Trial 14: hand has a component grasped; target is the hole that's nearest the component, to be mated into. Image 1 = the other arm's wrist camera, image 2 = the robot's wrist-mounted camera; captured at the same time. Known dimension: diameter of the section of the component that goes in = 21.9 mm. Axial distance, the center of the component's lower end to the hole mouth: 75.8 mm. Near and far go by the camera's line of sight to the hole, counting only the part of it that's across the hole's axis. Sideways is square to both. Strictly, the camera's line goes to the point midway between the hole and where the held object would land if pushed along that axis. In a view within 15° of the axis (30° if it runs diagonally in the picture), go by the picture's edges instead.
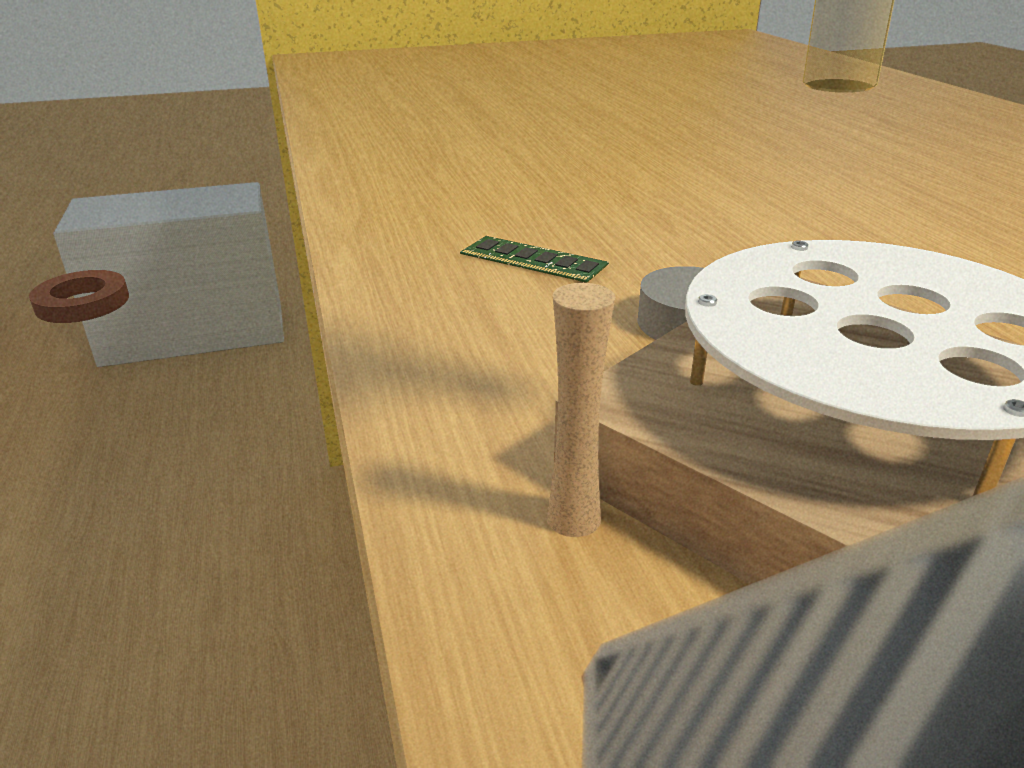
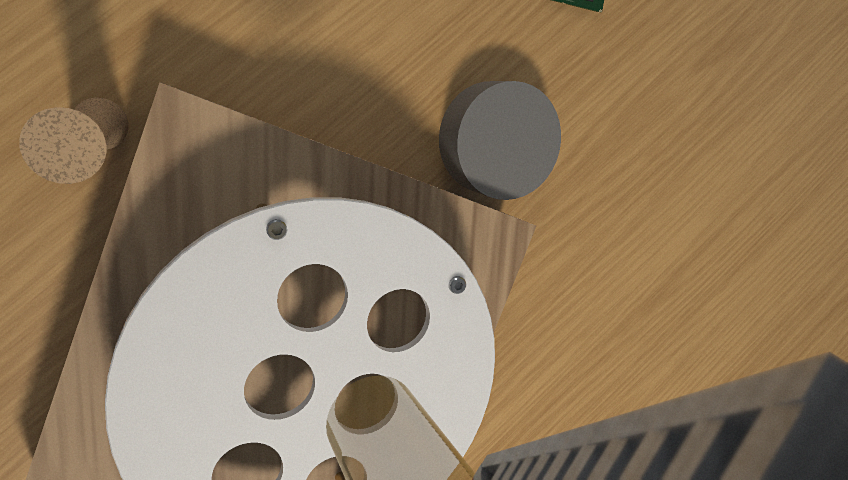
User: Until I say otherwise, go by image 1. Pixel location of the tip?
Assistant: [839, 85]
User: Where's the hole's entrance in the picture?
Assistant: [783, 300]
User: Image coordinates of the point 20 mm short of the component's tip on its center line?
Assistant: [851, 15]
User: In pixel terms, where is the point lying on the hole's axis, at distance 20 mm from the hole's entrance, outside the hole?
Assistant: [793, 249]
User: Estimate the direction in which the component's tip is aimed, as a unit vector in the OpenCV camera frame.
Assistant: [0.03, 0.85, 0.53]
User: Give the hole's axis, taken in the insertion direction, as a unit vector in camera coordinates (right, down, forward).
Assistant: [0.01, 0.85, 0.53]
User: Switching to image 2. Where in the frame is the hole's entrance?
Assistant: [313, 298]
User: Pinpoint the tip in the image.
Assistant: [371, 417]
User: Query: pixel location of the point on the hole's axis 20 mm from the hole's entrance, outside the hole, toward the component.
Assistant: [326, 318]
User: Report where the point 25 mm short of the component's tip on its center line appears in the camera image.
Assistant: [406, 476]
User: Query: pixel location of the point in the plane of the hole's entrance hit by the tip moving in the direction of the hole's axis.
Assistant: [307, 310]
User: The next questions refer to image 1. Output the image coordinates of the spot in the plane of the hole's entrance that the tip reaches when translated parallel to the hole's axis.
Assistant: [794, 305]
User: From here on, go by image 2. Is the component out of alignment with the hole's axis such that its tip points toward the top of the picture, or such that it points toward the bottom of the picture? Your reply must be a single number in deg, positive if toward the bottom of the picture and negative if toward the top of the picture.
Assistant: 1
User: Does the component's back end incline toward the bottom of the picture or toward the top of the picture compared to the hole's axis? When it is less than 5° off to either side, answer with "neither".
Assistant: neither
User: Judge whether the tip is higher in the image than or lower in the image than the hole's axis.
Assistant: Lower
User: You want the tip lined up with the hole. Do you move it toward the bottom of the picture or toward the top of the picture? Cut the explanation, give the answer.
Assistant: Up
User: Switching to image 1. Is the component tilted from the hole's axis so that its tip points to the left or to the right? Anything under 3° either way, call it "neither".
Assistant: neither
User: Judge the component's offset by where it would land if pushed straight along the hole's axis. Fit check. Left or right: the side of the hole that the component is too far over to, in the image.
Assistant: Right
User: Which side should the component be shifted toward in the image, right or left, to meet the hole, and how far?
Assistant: Left, 4.2 mm
